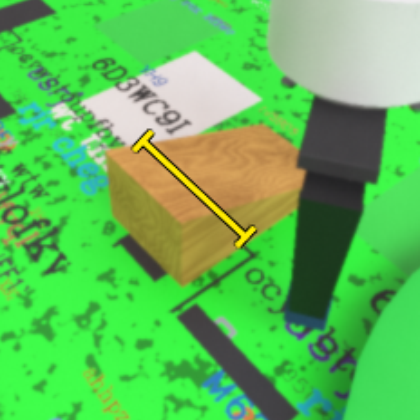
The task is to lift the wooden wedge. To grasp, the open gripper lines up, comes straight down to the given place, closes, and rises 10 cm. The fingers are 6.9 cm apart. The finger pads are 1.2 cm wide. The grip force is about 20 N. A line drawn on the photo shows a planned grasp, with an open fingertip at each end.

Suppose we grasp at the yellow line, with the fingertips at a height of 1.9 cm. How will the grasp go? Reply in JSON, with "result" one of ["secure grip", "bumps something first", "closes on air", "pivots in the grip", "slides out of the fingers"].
{"result": "secure grip"}
